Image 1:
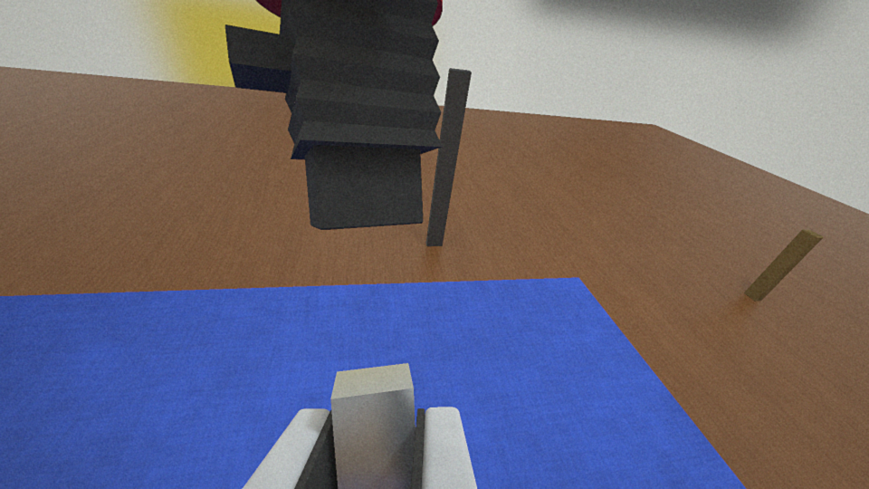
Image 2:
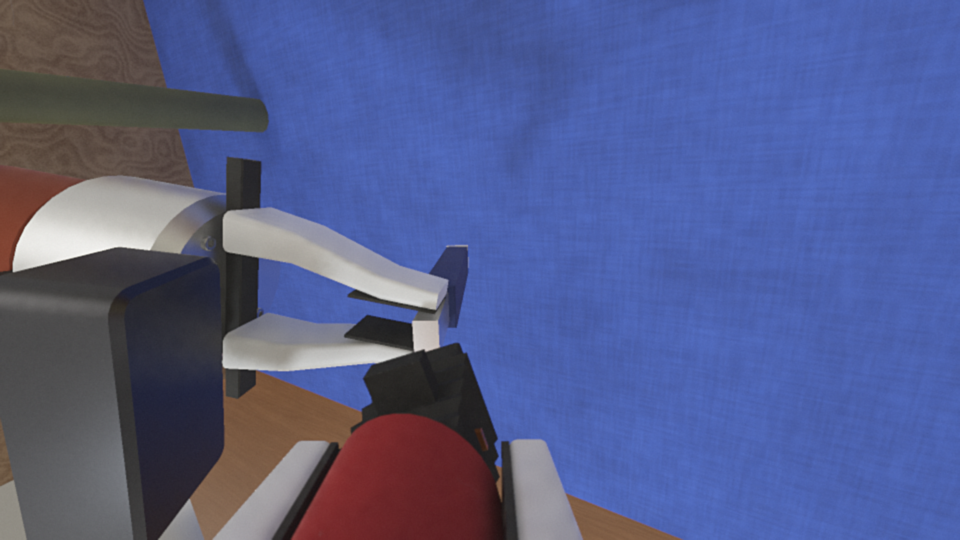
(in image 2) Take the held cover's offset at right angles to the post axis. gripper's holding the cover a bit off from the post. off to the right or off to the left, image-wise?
to the right
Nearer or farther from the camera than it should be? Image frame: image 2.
nearer
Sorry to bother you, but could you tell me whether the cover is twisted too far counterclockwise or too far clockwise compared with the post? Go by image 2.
Counterclockwise
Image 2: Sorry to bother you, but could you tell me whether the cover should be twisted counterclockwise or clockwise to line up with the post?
Clockwise
